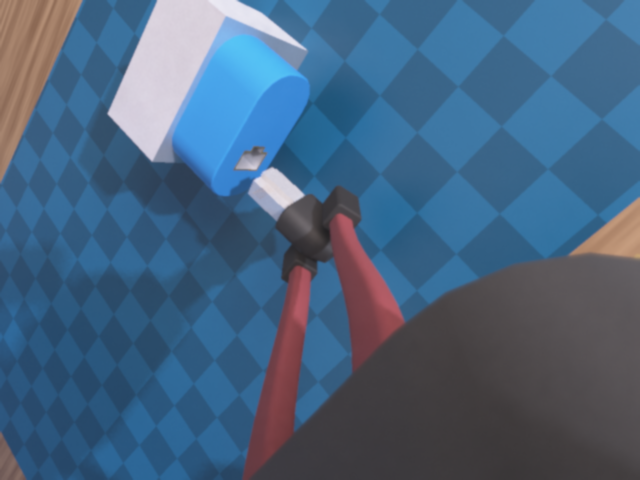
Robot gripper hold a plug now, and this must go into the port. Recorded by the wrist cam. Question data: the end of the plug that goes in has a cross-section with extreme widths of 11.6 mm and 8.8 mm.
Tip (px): (262, 180)
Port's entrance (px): (250, 161)
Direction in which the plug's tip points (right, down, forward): [-0.71, -0.67, 0.19]
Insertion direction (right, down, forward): [-0.68, -0.67, 0.31]
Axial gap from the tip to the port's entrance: 0.0110 m
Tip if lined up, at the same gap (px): (270, 180)
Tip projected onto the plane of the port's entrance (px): (241, 160)
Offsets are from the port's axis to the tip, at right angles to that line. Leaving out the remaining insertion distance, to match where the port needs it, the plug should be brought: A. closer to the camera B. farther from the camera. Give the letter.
B
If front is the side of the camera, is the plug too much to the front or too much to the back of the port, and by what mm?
Too much to the front, 4.5 mm.
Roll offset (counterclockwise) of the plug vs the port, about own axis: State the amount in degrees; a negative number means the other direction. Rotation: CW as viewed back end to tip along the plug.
+20
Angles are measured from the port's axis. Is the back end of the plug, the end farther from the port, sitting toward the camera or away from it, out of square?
Away from it
